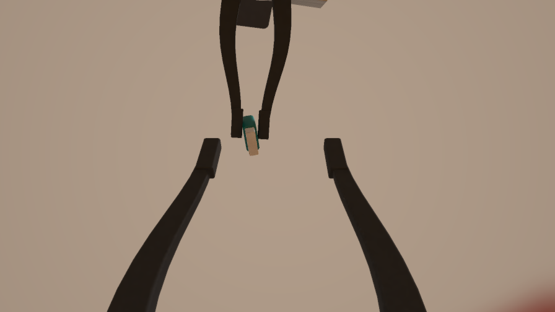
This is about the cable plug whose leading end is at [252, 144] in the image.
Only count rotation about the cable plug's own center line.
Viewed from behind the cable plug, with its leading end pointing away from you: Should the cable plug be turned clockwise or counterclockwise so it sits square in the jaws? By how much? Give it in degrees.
14° counterclockwise

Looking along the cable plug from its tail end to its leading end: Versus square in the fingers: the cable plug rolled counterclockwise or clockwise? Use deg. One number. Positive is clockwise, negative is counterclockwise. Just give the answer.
14
